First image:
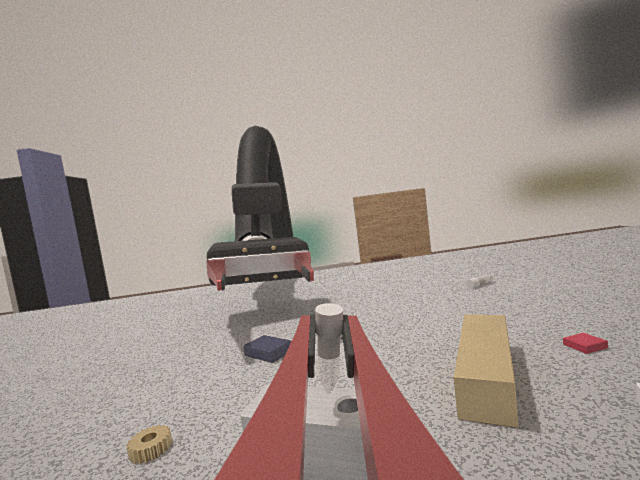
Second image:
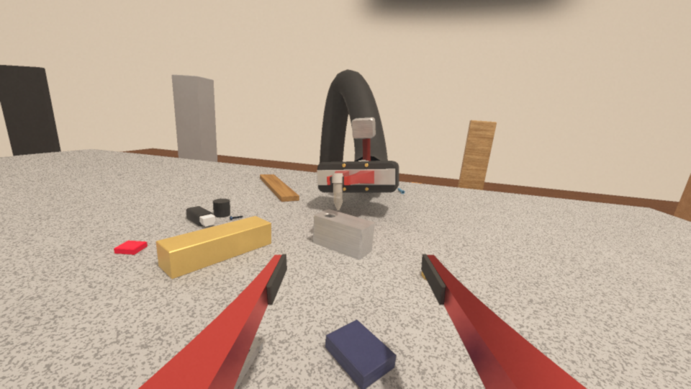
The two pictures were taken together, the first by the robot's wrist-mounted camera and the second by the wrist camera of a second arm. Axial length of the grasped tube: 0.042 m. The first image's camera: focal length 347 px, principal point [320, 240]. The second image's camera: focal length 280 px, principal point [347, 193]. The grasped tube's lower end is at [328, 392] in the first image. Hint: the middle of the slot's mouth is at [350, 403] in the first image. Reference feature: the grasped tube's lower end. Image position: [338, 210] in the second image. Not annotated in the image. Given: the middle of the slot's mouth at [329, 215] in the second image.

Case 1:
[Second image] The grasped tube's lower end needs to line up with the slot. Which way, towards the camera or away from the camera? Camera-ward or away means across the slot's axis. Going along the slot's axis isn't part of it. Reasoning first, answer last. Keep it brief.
The second image: tip at [338, 210], slot at [329, 215]
The first image: tip at [328, 392], slot at [350, 403]
Let g be the gap along the axis, d the offset away from the second image's camera, and s the offset to the right in the second image
s ≈ 9.3 mm
In the second image it looks 6.5 mm out along the axis: 0.94 g + 0.34 d - 0.01 s = 6.5
In the first image it looks 5.7 mm out along the axis: 0.86 g - 0.5 d - 0.14 s = 5.7
Solving: g = 7.4 mm, d = -1.2 mm
Answer: away
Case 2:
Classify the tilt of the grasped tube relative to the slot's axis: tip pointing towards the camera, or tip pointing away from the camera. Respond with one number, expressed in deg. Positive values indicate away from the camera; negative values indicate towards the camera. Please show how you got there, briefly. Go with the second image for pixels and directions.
If it were straight, the grasped tube would be seen about 71° from end-on
It's seen about 81° from end-on
Its back end leans 81 - 71 = 10° away from the camera, so its tip points towards the camera
Answer: -10
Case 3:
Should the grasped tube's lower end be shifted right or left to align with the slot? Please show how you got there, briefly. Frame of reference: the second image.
Tip at [338, 210], slot at [329, 215]
Gap along the axis ≈ 7.4 mm
Pushed straight in, it lands at [337, 216]
Its miss has a component of 8.1 px right
Scale that way ≈ 0.86 px/mm
Offset = 8.1 / 0.86 = 9.4 mm
Answer: left
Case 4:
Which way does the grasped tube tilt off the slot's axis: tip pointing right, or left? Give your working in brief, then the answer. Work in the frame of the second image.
Tip at [338, 210]
30 mm back along its center line: [337, 184]
If it were straight, that would be at [340, 184]
The difference has a component of 2.3 px left
At about 0.88 px/mm, that's 2.3 / 0.88 = 2.6 mm
Its back end leans asin(2.6 / 30) = 5° that way, so its tip points right
Answer: right
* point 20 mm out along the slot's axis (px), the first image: [344, 363]
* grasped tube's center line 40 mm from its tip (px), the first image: [329, 313]
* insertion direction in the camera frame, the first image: [0.13, 0.99, 0.10]
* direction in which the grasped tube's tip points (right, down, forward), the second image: [0.02, 1.00, 0.10]
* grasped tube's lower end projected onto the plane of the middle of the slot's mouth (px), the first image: [330, 407]
